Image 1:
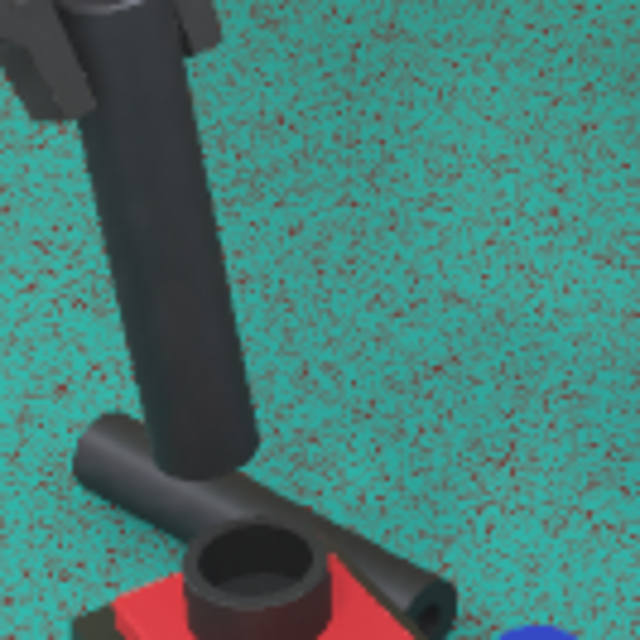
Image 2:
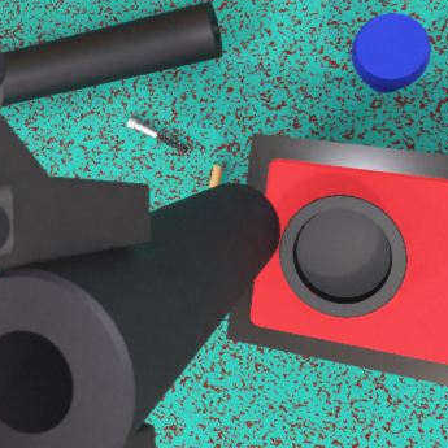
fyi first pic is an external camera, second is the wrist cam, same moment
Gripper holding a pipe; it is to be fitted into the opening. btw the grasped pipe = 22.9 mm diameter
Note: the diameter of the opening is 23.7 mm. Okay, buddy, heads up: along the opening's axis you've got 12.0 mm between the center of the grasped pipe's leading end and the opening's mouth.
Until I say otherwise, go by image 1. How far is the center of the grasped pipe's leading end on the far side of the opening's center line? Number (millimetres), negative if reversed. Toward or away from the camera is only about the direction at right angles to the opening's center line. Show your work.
Leading end at [205, 446], opening at [255, 560]
Gap along the axis ≈ 12.0 mm
Pushed straight in, it lands at [209, 492]
Its miss has a component of 71.4 px away from the camera
Scale that way ≈ 2.91 px/mm
Offset = 71.4 / 2.91 = 24.5 mm
=> 24.5
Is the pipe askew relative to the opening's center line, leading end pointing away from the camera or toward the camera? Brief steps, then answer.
Leading end at [205, 446]
50 mm back along its center line: [164, 252]
If it were straight, that would be at [188, 245]
The difference has a component of 4.5 px toward the camera
At about 2.69 px/mm, that's 4.5 / 2.69 = 1.7 mm
Its back end leans asin(1.7 / 50) = 2° that way, so its leading end points away from the camera
=> away
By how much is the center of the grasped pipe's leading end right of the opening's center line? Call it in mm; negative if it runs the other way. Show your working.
Leading end at [205, 446], opening at [255, 560]
Gap along the axis ≈ 12.0 mm
Pushed straight in, it lands at [209, 492]
Its miss has a component of 39.5 px left
Scale that way ≈ 4.8 px/mm
Offset = 39.5 / 4.8 = 8.2 mm
=> -8.2
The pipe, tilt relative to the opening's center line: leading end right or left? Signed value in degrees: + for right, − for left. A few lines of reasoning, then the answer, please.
Leading end at [205, 446]
50 mm back along its center line: [164, 252]
If it were straight, that would be at [188, 245]
The difference has a component of 23.8 px left
At about 5.01 px/mm, that's 23.8 / 5.01 = 4.8 mm
Its back end leans asin(4.8 / 50) = 6° that way, so its leading end points right
=> 6
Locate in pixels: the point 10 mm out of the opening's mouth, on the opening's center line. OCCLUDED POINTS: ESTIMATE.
[252, 521]
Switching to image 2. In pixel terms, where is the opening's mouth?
[341, 256]
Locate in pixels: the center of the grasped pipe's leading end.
[233, 228]
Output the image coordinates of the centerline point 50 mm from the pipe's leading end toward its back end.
[182, 266]
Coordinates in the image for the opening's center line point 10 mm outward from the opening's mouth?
[340, 259]
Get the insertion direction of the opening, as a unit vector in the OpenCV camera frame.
[0.33, 0.08, 0.94]
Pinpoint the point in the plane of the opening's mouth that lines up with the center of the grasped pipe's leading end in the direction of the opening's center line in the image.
[240, 227]
